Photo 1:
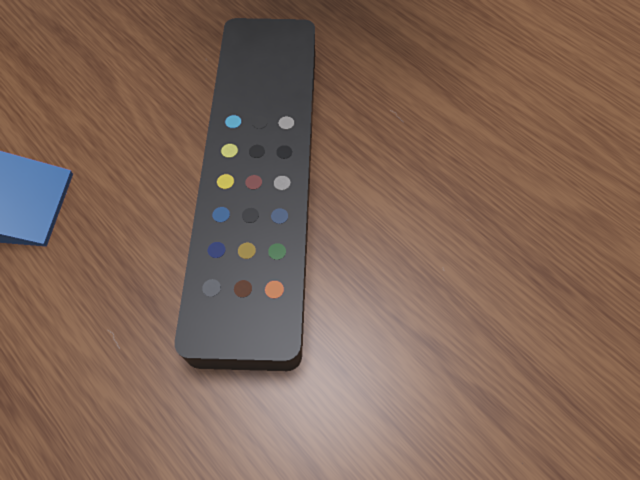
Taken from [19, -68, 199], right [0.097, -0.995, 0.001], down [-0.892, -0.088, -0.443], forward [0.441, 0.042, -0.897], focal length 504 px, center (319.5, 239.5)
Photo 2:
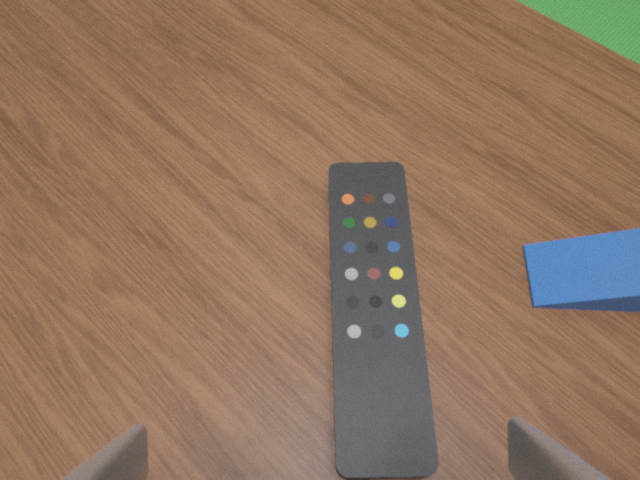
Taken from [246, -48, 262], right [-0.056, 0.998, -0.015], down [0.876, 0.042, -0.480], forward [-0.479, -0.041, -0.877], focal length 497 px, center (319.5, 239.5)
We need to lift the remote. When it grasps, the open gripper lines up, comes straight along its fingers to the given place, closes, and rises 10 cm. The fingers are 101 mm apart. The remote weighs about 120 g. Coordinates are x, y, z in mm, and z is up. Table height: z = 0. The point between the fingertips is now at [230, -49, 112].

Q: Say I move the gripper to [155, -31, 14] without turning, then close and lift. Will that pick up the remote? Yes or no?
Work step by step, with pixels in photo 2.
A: Open fingertips: [272, 318] and [464, 314]
Their height above the table: 14 mm
Way in: clear.
The fingers overlap it by 11 mm from their tips.
Width at the pads: 45 mm
Once gripped, the pads press on it head-on.
Weight: about 120 g
Center of mass: [373, 301]
The pads can hold that.
Answer: Yes
